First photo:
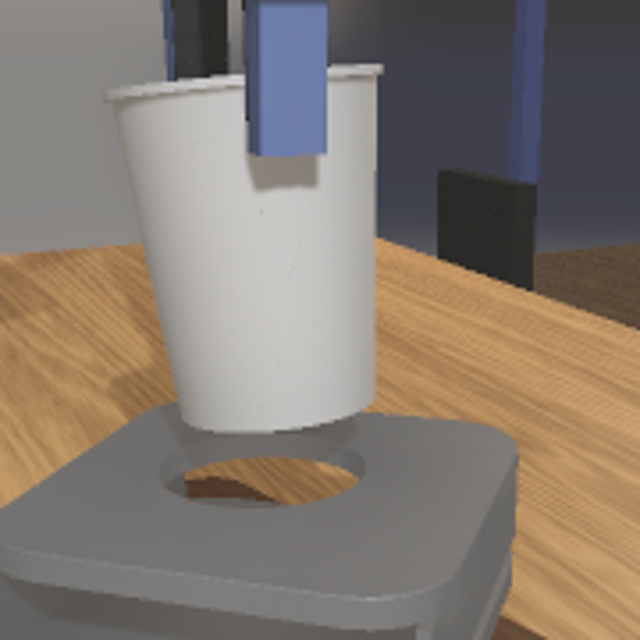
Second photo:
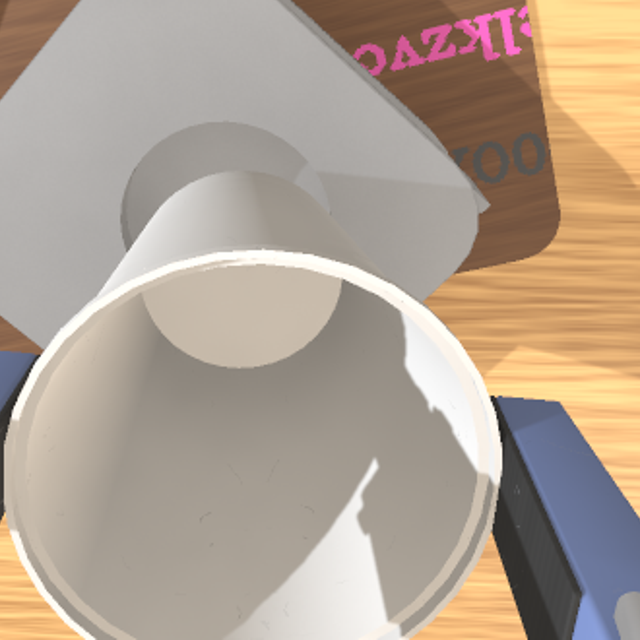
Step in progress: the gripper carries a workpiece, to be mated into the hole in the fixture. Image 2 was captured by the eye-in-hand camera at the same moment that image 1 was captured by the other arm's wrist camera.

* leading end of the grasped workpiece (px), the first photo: [278, 404]
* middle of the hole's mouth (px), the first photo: [262, 467]
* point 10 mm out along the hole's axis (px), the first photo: [261, 428]
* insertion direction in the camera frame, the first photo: [0.01, 0.95, 0.33]
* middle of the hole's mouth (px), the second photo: [225, 224]
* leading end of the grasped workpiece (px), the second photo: [241, 273]
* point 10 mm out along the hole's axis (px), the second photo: [221, 240]
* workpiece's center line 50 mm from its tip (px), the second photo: [248, 383]
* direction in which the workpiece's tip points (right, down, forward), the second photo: [-0.04, -0.23, 0.97]
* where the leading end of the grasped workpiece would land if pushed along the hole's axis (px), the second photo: [245, 250]
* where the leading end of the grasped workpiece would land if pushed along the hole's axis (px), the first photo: [279, 457]

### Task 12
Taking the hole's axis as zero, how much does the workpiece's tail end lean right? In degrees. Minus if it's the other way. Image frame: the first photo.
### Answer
-5

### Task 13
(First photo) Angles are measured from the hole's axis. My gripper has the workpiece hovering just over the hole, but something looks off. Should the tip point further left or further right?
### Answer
Further left.

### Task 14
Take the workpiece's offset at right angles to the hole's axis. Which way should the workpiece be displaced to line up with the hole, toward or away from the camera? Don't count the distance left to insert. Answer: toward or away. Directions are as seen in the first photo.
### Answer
toward

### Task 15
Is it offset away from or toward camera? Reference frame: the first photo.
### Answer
Away

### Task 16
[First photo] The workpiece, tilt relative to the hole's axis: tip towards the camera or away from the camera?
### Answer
towards

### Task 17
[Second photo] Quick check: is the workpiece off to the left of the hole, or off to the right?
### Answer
It's off to the right.

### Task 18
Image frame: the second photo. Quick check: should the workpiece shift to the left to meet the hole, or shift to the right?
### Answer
It should shift to the left.

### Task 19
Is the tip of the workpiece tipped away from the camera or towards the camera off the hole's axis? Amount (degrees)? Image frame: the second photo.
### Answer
away, 4°
